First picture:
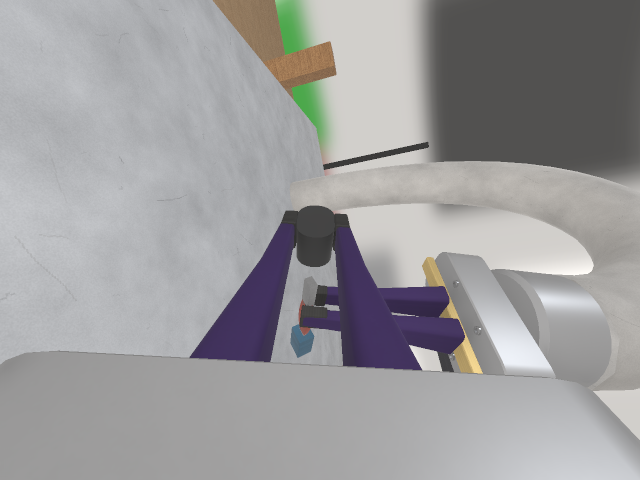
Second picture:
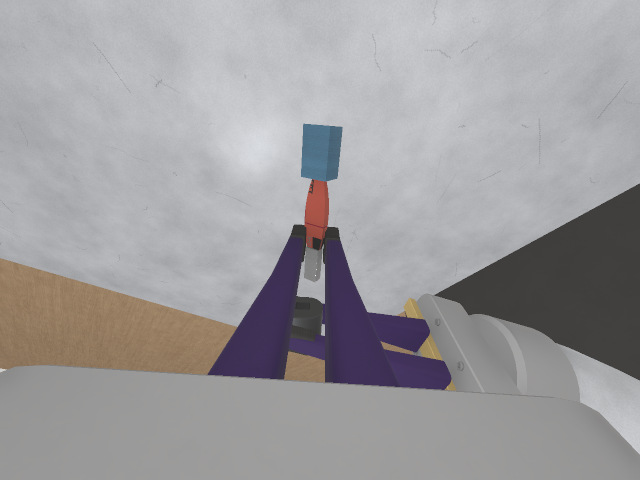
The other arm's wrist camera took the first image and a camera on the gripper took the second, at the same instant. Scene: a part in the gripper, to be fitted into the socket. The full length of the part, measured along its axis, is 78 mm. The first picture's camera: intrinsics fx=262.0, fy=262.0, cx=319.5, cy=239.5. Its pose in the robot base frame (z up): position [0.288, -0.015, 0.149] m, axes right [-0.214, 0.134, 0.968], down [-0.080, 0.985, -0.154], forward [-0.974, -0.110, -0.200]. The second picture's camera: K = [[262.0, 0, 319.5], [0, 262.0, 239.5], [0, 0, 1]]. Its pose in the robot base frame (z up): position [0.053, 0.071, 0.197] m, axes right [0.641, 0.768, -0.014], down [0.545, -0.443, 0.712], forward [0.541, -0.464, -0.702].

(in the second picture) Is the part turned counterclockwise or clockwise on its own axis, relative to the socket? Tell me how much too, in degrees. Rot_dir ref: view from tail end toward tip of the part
clockwise, 31°
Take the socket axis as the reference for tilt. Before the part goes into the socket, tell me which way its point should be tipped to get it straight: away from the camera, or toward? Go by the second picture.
Away
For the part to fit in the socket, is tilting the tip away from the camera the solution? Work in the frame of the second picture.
Yes
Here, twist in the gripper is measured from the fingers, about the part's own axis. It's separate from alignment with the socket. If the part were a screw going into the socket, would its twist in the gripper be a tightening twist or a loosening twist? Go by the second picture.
It would be a tightening twist of 31 degrees.
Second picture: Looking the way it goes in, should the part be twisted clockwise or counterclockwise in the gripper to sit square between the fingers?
It should be twisted counterclockwise in the gripper.
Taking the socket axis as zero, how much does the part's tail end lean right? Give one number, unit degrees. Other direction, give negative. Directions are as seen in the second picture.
1
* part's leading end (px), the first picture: (311, 281)
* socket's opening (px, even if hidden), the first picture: (312, 250)
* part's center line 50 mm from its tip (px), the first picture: (303, 327)
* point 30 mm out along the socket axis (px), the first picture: (310, 285)
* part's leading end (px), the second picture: (312, 278)
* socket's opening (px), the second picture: (302, 305)
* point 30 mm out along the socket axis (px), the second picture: (303, 262)
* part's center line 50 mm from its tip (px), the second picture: (318, 188)
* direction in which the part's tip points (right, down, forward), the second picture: [-0.08, 0.91, 0.40]
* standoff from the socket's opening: 20.2 mm
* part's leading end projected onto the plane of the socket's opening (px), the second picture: (310, 306)
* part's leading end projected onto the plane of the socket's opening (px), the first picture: (312, 257)
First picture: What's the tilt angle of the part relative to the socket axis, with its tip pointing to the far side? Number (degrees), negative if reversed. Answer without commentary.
1
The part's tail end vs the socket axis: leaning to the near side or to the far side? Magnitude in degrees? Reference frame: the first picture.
near side, 1°
